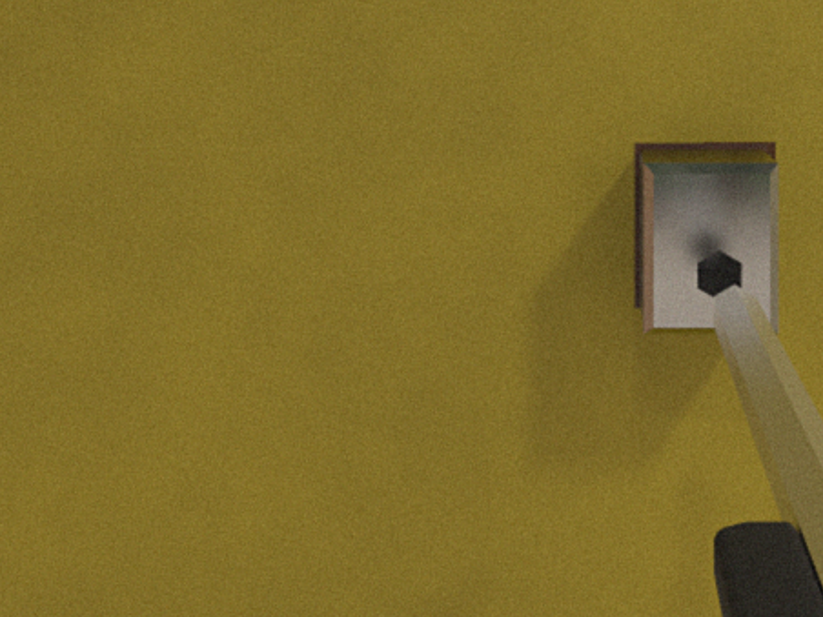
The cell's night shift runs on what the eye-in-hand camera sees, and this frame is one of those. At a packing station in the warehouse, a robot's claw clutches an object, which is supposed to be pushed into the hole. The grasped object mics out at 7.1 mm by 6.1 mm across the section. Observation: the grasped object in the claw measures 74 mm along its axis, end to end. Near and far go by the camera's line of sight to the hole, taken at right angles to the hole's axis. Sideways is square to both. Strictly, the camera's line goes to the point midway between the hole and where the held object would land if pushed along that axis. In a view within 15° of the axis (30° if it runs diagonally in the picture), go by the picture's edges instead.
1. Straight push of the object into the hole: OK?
Yes. It's lined up and straight, so push it straight in.
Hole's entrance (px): [719, 275]
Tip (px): [734, 309]
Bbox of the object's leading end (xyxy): [712, 286, 756, 333]
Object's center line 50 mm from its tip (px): [809, 481]
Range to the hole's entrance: 15.8 cm
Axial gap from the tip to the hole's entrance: 17.9 mm
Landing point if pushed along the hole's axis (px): [719, 275]
